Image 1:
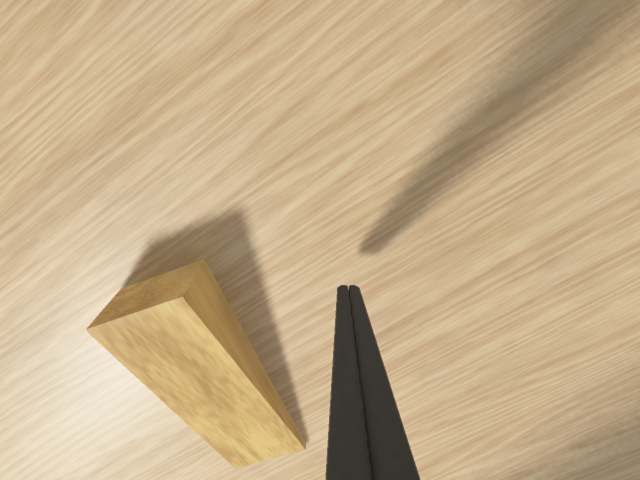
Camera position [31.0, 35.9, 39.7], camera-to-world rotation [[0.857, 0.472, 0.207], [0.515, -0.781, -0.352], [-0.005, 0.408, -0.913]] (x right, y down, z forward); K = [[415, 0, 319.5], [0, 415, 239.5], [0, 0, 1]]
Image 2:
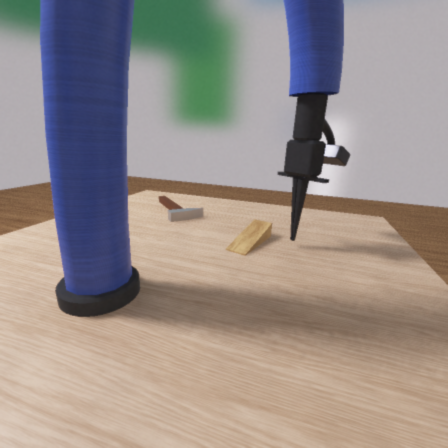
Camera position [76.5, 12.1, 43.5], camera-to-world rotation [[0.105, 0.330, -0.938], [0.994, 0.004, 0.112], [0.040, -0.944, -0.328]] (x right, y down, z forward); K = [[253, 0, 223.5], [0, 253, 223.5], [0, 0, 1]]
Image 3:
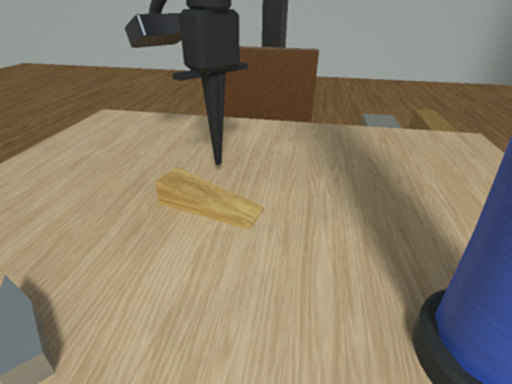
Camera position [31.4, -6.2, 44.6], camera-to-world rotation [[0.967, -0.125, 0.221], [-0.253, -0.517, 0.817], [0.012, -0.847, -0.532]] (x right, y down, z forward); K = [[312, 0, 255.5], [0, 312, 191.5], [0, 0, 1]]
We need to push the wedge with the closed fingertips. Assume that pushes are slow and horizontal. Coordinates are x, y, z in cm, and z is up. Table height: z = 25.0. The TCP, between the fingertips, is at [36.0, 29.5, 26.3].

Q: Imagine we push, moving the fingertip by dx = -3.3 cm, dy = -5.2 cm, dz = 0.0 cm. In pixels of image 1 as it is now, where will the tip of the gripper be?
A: [209, 348]

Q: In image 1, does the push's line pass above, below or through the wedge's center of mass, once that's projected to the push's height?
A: Above it

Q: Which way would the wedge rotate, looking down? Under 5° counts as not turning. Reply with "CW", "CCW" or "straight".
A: CCW
